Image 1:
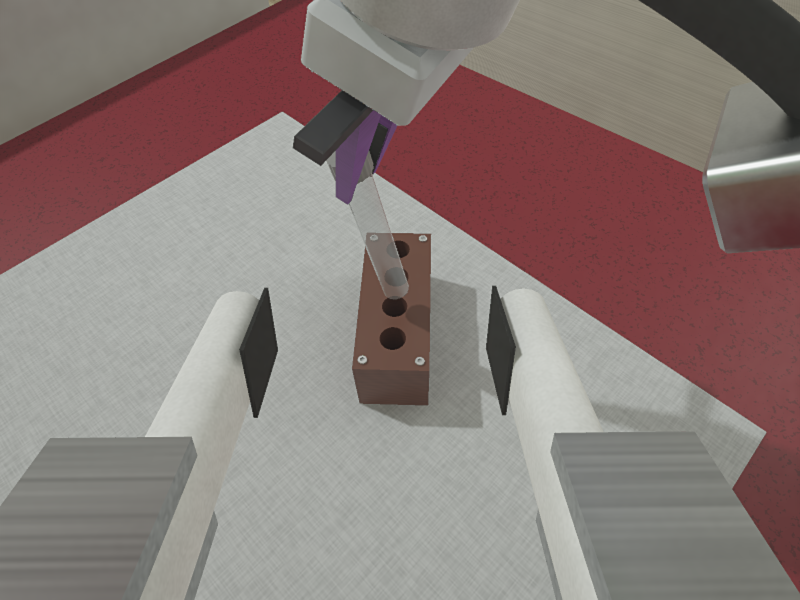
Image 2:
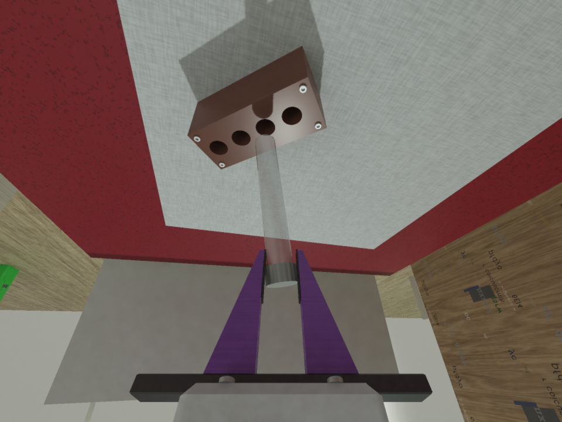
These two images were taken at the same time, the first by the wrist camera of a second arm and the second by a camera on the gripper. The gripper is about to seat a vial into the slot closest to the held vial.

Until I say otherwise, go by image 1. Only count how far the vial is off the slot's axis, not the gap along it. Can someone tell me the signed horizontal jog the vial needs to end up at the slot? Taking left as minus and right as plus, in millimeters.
-1.6 mm
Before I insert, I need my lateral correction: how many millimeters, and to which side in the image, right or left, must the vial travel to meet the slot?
1.6 mm, left
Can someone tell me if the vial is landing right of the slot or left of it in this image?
It's landing right of it.
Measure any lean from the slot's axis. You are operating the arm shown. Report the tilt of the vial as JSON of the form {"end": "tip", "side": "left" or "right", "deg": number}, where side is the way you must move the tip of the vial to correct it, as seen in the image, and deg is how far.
{"end": "tip", "side": "left", "deg": 10}
